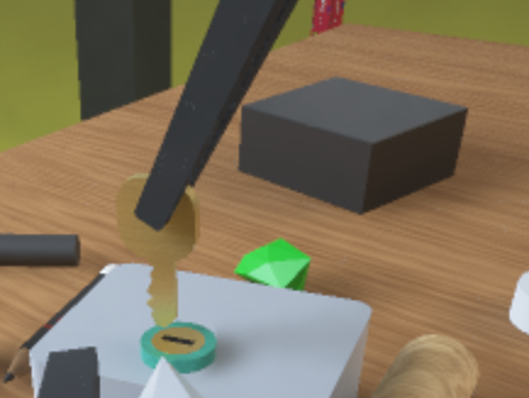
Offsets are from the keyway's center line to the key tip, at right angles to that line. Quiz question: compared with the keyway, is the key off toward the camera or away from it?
Away from it
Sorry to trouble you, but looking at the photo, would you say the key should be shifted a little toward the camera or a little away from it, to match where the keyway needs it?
toward
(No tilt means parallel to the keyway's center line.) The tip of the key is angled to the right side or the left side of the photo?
It is angled to the right side.
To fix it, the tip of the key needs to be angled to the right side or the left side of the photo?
It needs to be angled to the left side.
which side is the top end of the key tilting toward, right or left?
left
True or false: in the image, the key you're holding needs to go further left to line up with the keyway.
False
